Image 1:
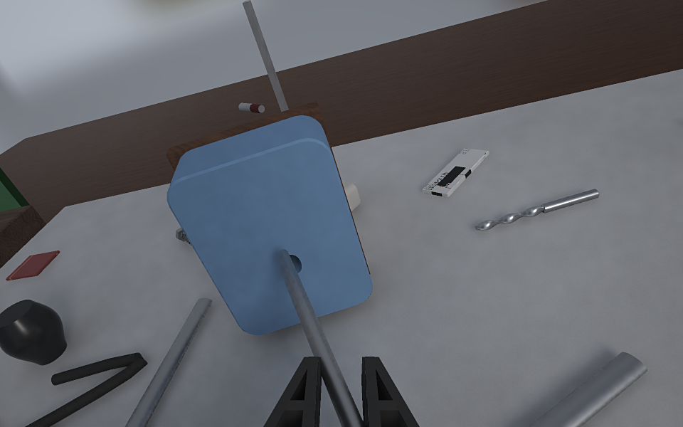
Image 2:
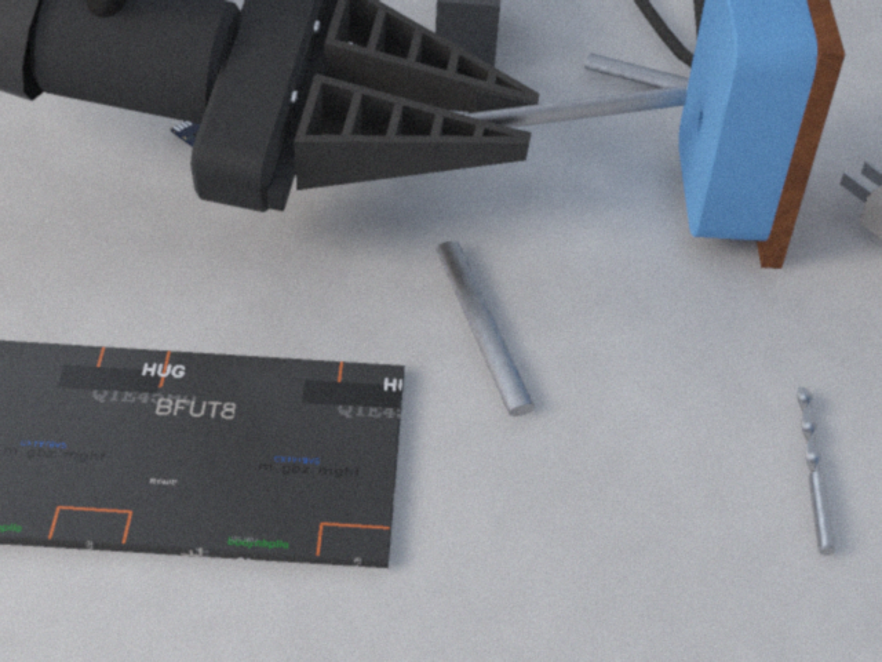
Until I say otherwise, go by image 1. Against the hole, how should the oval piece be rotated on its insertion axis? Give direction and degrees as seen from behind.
Anticlockwise 15°
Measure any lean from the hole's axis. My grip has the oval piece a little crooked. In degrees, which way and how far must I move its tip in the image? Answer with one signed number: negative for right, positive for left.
-11°
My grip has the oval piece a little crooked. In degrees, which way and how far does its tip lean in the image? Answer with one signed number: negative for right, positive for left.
11°
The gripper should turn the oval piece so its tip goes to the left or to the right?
So the tip goes to the right.
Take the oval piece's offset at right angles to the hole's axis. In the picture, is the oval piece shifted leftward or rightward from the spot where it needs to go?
It's shifted leftward.
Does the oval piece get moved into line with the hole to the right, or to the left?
right
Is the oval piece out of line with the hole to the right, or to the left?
left
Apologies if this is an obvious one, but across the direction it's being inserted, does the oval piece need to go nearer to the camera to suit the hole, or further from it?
further
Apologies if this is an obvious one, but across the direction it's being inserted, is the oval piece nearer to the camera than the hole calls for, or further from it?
nearer
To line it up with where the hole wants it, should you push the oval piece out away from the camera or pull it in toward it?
Push out
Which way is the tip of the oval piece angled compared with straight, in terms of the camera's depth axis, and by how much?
Toward the camera, 2°
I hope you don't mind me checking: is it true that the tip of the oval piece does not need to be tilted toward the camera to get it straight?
Yes
